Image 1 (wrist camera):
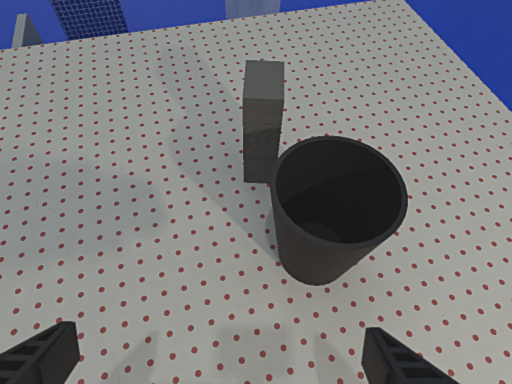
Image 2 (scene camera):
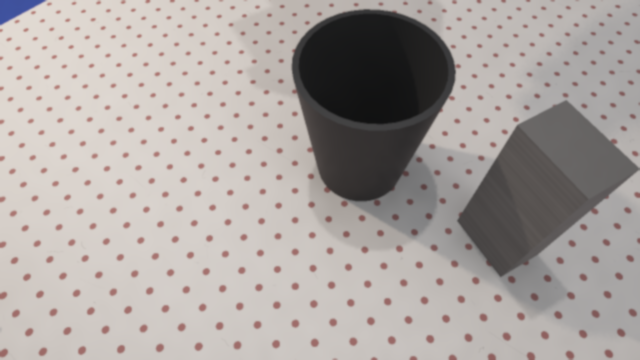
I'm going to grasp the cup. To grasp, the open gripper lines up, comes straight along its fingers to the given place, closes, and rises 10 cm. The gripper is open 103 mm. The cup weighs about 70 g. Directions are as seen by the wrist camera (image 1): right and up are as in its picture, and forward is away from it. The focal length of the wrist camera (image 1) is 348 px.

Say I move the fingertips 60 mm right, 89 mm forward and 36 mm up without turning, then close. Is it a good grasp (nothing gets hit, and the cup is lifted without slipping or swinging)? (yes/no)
yes
